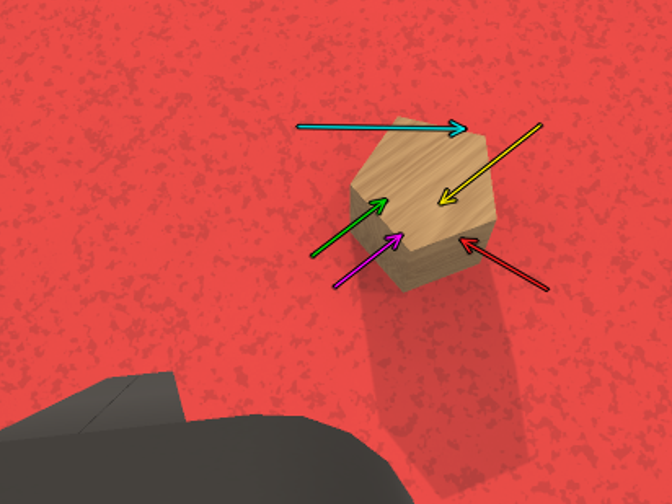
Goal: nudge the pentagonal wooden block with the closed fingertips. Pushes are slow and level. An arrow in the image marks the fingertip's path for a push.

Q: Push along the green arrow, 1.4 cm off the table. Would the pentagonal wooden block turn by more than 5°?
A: Yes
